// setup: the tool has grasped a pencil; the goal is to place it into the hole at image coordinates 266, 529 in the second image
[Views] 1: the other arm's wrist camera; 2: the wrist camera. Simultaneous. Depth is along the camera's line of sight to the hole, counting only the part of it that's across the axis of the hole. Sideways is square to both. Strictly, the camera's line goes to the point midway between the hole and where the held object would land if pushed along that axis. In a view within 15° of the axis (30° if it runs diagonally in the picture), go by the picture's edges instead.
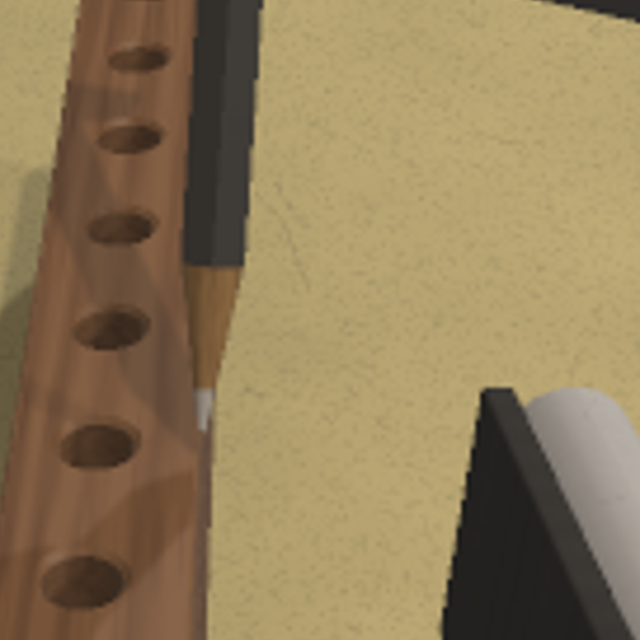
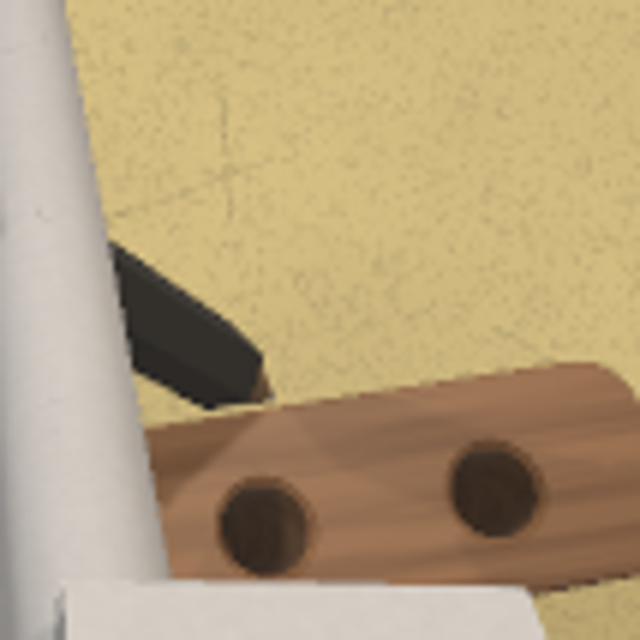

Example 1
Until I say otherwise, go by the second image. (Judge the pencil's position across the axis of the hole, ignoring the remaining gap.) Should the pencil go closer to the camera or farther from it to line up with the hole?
Closer
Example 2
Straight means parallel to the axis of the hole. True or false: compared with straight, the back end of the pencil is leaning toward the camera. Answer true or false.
true
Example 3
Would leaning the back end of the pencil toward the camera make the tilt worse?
Yes
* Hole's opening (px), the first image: (96, 442)
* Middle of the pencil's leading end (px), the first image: (201, 430)
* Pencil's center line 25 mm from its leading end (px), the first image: (213, 243)
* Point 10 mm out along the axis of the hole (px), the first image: (93, 382)
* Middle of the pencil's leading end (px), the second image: (270, 397)
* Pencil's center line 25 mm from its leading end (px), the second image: (214, 363)
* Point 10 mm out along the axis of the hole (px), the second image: (286, 520)
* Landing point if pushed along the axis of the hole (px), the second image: (262, 403)
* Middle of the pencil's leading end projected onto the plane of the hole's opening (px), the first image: (202, 455)
